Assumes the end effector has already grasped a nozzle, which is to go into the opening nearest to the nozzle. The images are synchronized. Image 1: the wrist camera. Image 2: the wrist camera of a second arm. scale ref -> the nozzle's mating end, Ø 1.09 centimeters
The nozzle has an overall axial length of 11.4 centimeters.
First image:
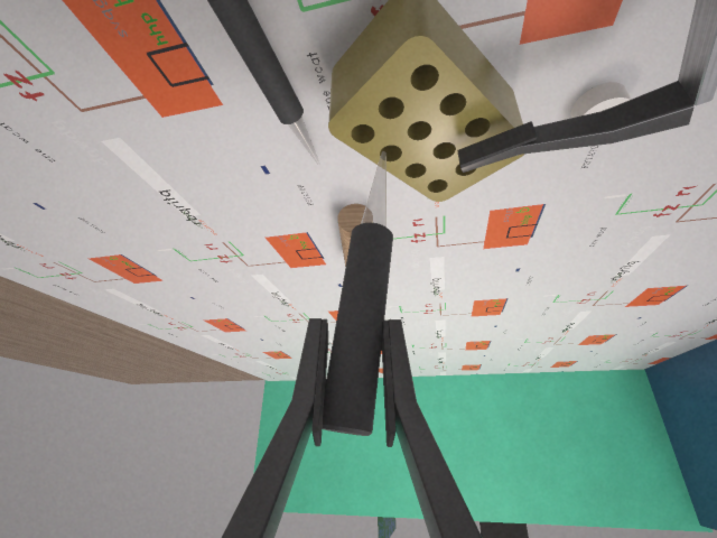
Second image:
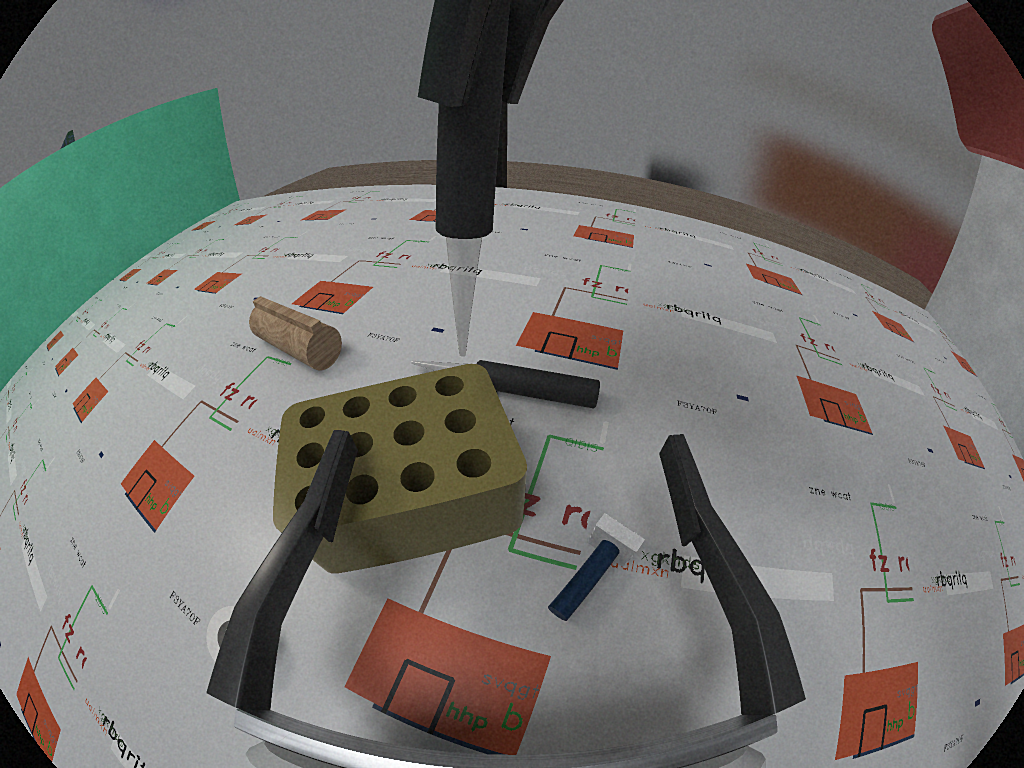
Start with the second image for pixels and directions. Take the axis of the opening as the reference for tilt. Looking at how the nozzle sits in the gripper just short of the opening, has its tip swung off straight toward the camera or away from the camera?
Its tip has swung 5° toward the camera.

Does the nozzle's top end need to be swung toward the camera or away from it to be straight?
The top end needs to be swung toward the camera.

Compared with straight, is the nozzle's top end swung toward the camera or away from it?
The top end is swung away from the camera.

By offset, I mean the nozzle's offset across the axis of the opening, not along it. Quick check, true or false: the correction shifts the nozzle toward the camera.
True

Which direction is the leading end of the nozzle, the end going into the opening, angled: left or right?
left

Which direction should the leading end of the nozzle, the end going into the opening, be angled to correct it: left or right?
right

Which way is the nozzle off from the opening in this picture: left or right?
right

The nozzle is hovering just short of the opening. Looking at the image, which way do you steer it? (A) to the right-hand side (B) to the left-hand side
B
